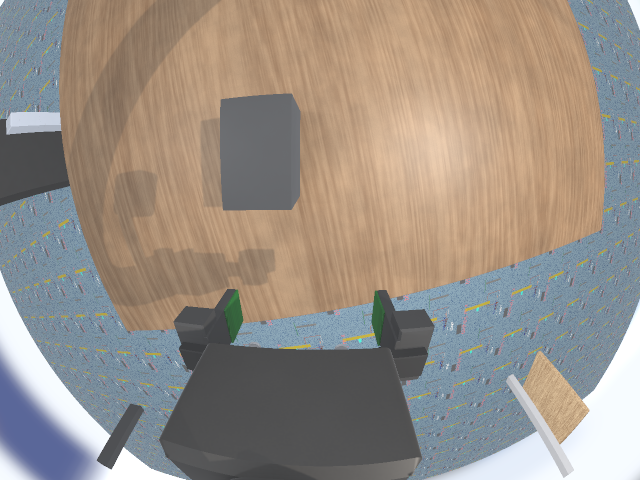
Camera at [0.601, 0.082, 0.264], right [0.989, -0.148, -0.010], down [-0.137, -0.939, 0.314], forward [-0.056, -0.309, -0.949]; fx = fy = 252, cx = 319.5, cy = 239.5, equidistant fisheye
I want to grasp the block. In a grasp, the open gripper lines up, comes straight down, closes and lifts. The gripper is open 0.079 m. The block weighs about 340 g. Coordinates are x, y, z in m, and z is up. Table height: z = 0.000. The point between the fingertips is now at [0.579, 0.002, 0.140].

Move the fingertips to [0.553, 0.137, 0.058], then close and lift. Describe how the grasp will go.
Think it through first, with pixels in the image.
Open fingertips: [210, 111] and [302, 102]
Their height above the table: 0.058 m
Way in: clear.
The fingers overlap it by 0.016 m from their tips.
Width at the pads: 0.056 m
Once gripped, the pads press on it head-on.
Weight: about 340 g
Center of mass: [265, 153], 0.040 m horizontally from the middle of where it's gripped
The pads can hold that.
Answer: It's held firmly, and lifts cleanly.

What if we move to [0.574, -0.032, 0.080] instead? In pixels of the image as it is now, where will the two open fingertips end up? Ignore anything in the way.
[266, 301] and [357, 302]

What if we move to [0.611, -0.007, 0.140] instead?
[295, 313] and [423, 309]
